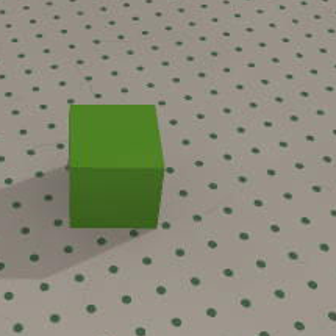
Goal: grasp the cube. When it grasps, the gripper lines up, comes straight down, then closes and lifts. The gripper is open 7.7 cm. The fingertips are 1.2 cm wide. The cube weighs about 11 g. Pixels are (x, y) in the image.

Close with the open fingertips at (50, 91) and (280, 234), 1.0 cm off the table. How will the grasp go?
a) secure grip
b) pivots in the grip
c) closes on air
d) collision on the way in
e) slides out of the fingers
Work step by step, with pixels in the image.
Way in: clear.
The fingers overlap it by 1.3 cm from their tips.
They meet a corner or a slope.
That's too steep for friction to hold.
Answer: e
